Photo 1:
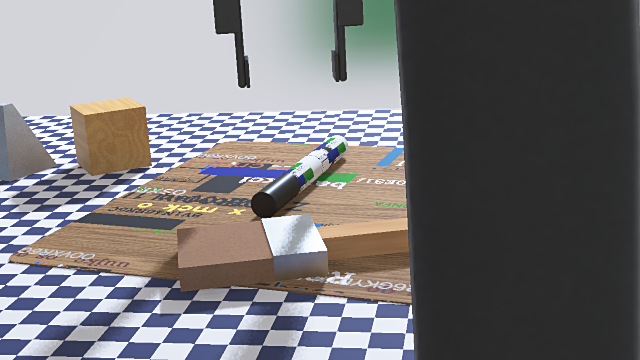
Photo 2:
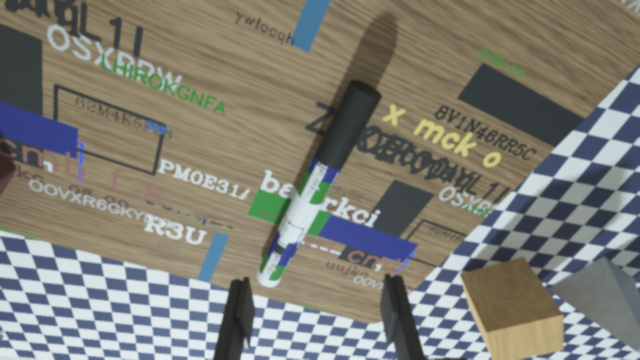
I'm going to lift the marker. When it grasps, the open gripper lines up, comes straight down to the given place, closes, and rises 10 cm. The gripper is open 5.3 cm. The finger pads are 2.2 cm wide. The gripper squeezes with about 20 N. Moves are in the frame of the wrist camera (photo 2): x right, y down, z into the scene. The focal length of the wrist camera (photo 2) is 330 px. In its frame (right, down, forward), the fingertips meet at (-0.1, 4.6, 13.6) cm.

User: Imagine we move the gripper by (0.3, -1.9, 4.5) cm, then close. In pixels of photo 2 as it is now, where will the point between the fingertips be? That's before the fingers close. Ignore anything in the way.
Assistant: (323, 228)

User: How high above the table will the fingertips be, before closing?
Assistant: 2.0 cm

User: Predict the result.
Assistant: The fingers miss it, and close on air.
